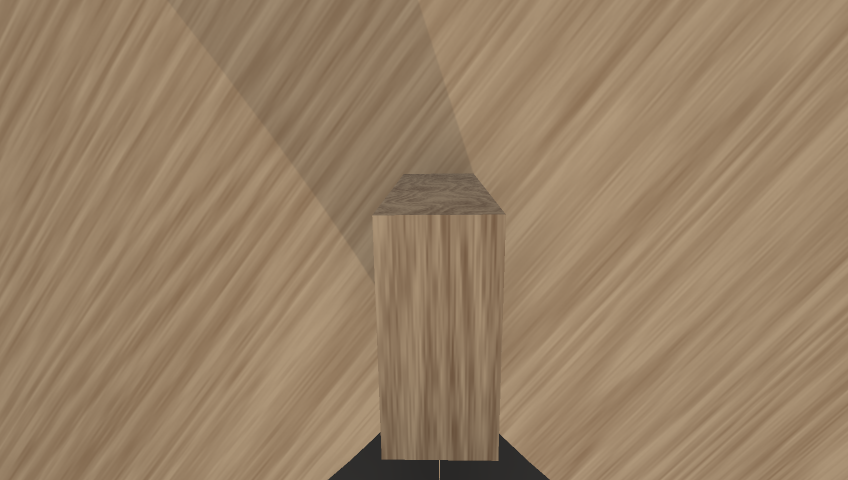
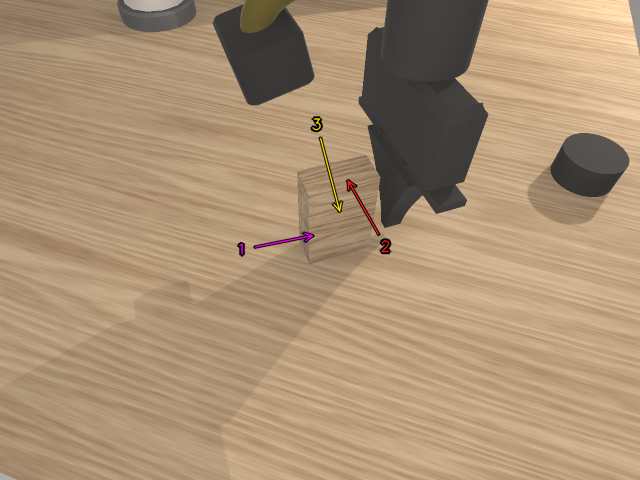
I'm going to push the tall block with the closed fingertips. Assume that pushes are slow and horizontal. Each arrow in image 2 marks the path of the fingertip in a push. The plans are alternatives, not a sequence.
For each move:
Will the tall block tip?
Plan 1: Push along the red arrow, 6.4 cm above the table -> Yes.
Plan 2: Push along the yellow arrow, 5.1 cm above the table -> Yes.
